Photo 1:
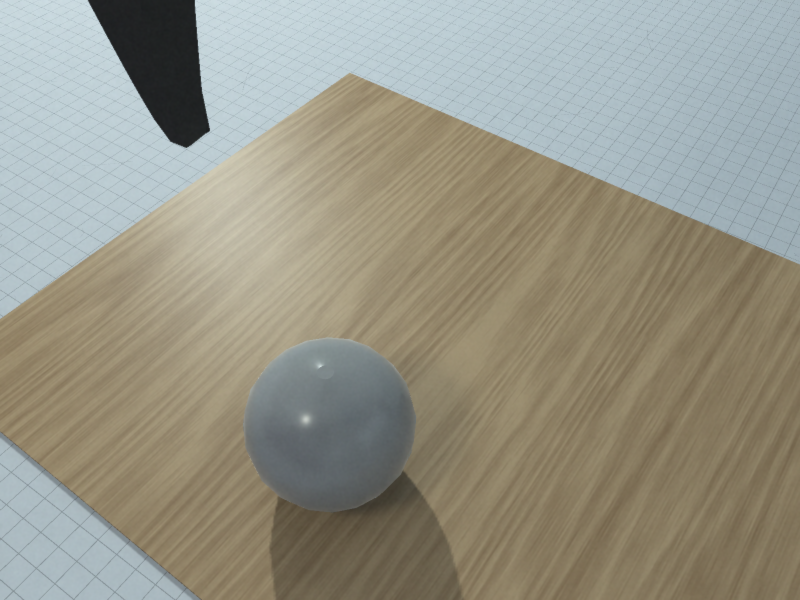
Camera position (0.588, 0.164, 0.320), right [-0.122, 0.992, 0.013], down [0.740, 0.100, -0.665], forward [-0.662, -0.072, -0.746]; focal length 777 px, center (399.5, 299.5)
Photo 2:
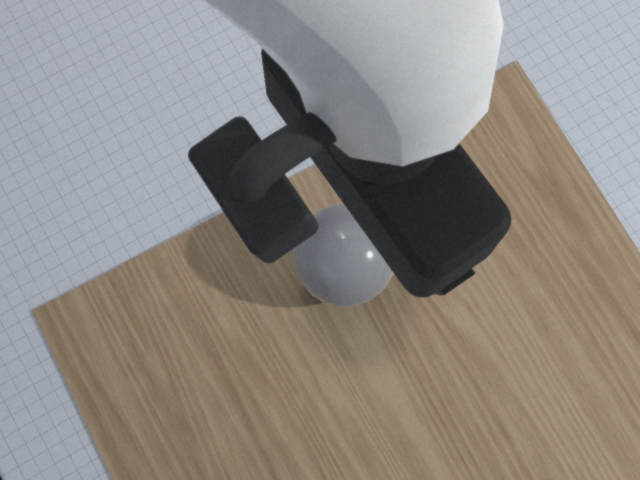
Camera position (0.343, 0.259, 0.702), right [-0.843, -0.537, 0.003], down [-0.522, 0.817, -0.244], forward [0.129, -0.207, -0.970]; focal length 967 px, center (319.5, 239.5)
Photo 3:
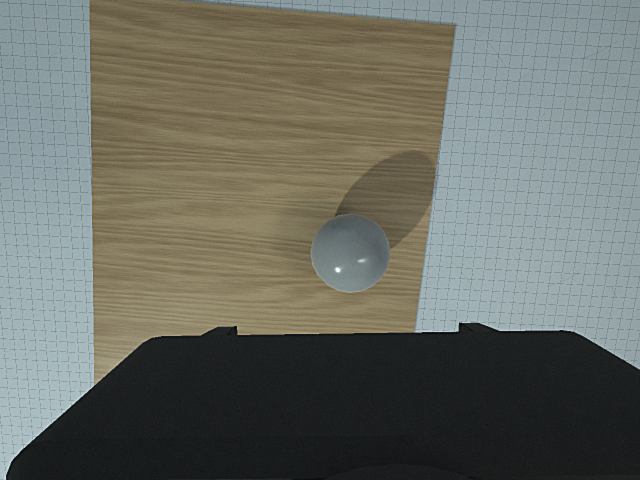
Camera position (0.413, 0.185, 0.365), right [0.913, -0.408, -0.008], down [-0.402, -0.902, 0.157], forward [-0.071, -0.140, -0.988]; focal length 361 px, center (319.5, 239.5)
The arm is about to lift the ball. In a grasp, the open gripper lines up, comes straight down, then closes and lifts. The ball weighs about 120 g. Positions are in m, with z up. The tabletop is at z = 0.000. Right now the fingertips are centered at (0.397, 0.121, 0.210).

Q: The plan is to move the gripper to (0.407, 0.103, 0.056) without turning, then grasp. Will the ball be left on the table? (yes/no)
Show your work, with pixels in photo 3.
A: Open fingertips: (297, 273) and (411, 271)
Their height above the table: 0.056 m
Way in: clear.
The fingers overlap it by 0.015 m from their tips.
They meet a corner or a slope.
That's too steep for friction to hold.
Answer: yes

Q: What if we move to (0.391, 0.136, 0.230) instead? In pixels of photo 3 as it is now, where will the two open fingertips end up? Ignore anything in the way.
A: (194, 324) and (448, 321)

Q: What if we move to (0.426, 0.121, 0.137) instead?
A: (303, 268) and (458, 265)

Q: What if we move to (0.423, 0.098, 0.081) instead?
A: (316, 278) and (439, 276)

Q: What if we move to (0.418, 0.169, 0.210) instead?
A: (232, 215) and (465, 211)
